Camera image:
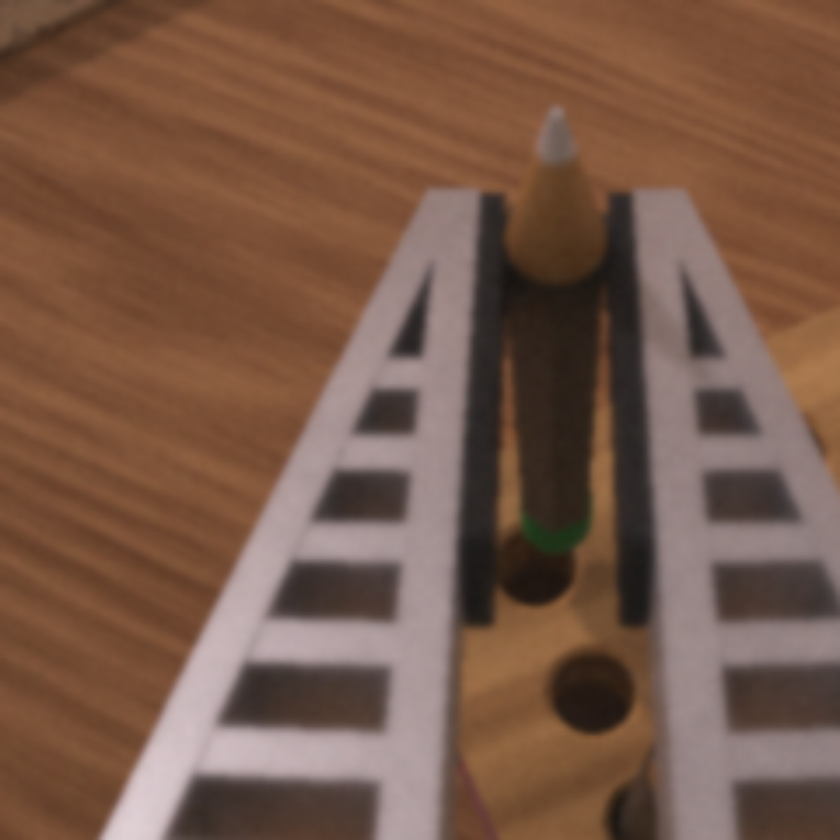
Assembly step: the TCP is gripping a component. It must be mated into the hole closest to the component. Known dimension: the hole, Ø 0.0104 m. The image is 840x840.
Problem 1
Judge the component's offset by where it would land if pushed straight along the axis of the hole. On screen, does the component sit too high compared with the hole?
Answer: Yes
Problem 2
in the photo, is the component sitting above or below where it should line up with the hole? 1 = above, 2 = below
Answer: 1
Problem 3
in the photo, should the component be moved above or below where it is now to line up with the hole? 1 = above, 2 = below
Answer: 2
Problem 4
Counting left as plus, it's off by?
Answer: -2.6 mm
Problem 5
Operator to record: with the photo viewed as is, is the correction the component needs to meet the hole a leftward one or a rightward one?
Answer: Leftward
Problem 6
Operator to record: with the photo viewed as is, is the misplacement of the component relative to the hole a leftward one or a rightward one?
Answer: Rightward
